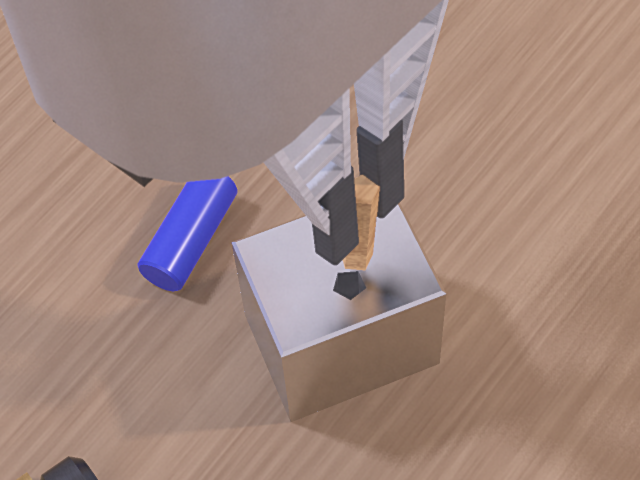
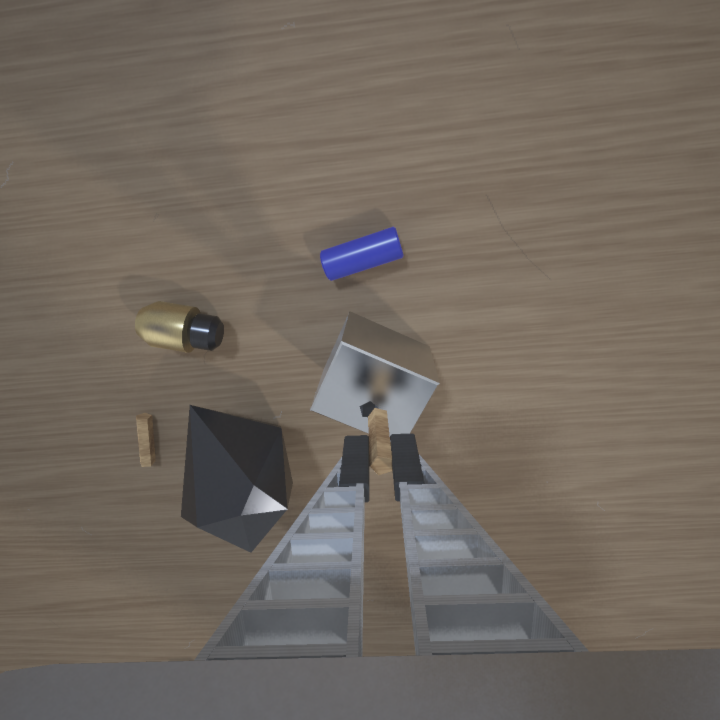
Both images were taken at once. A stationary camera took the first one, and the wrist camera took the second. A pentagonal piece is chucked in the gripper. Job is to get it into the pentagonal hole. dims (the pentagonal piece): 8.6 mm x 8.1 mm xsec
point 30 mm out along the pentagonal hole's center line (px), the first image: [347, 228]
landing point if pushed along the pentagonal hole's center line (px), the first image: [356, 270]

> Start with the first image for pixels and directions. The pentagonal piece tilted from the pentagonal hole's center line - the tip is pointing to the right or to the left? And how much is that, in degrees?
3° left

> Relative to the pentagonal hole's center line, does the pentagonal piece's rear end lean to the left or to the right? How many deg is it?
3° right

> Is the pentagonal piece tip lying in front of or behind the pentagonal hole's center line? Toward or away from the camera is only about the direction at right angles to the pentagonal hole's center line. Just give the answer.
behind

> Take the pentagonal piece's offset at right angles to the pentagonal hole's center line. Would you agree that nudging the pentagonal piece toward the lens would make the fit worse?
No
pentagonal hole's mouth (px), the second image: [369, 410]
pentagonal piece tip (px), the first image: [356, 257]
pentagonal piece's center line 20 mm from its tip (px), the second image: [380, 444]
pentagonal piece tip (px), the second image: [378, 416]
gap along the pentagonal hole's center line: 7.3 mm
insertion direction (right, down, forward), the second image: [0.04, -0.37, 0.93]

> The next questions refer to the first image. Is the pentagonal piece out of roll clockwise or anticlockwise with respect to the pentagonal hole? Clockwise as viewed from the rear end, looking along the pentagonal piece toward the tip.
anticlockwise

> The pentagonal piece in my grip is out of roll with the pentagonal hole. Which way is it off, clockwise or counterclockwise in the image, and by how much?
Counterclockwise, by 27°.
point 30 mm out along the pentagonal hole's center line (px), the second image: [366, 450]
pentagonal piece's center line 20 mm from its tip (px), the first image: [359, 217]

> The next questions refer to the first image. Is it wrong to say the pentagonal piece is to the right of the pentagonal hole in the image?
No
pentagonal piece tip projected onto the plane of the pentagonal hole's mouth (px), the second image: [378, 407]
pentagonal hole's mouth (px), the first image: [349, 284]

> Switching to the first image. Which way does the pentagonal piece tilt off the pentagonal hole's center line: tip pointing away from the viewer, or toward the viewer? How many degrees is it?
1° toward

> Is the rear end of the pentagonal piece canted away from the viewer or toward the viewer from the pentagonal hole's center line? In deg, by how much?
1° away
